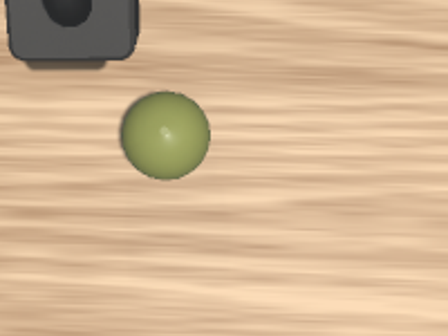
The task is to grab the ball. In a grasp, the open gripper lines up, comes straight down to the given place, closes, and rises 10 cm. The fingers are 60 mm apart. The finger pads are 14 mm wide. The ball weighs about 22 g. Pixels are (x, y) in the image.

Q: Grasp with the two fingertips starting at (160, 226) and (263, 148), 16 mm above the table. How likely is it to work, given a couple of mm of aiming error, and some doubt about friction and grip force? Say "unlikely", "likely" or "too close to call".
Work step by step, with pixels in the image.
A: Way in: clear.
Between the pads: nothing. They close 4 mm to the side of it.
Answer: unlikely
